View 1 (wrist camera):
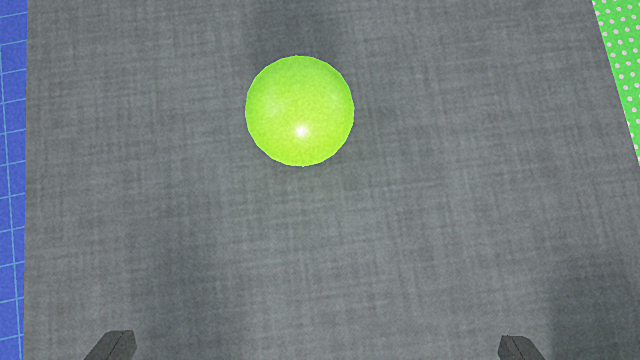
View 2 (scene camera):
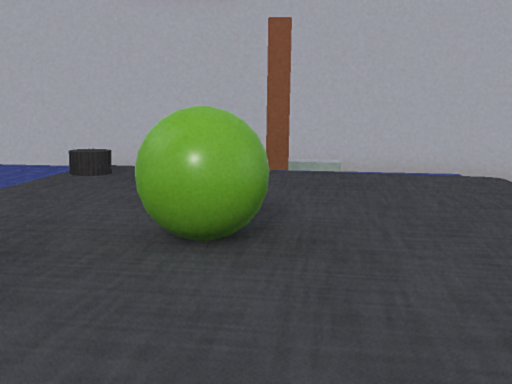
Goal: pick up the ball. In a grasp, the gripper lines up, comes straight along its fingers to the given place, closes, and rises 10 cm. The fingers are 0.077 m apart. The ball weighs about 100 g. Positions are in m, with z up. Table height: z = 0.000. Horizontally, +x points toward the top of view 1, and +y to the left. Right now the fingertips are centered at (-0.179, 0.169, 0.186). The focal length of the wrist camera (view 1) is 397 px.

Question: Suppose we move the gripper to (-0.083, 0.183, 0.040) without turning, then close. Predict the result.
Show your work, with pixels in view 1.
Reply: Open fingertips: (233, 126) and (357, 128)
Their height above the table: 0.040 m
Way in: clear.
The fingers overlap it by 0.022 m from their tips.
Width at the pads: 0.062 m
Once gripped, the pads press on it about 20° from head-on.
Weight: about 100 g
Center of mass: (299, 112)
The pads can hold that.
Answer: It's held firmly, and lifts cleanly.
